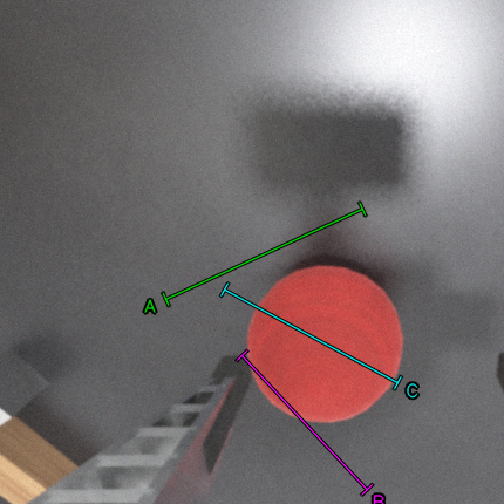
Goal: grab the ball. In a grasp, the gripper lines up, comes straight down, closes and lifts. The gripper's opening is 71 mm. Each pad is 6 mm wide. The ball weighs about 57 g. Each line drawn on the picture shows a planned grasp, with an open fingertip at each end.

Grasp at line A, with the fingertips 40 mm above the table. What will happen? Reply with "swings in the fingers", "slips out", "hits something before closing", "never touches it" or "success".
never touches it
